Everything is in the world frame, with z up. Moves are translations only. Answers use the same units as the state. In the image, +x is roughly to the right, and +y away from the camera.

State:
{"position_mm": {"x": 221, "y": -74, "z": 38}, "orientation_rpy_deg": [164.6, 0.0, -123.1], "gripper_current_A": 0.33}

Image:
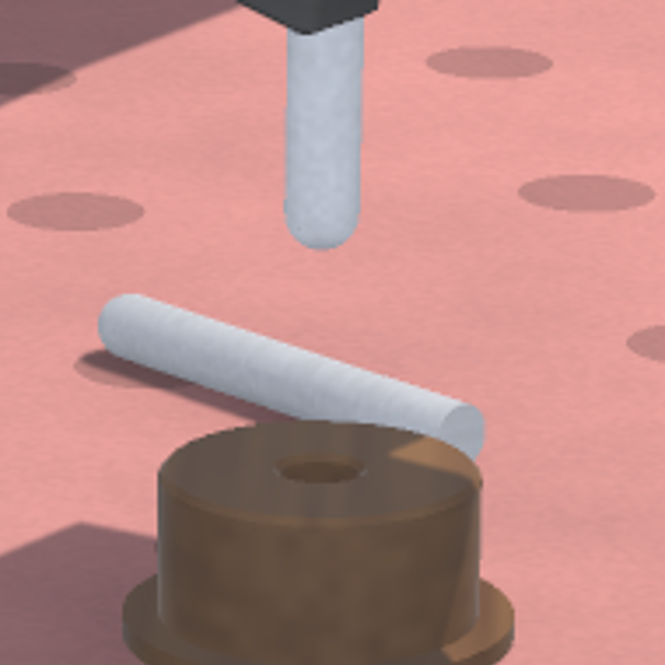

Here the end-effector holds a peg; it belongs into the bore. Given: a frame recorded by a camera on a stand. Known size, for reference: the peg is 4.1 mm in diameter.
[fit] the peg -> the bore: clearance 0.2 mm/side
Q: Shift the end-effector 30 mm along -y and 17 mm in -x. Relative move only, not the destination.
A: {"x": -17, "y": -30, "z": 0}
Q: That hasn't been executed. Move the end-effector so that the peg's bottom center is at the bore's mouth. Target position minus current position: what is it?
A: {"x": 0, "y": 0, "z": -13}
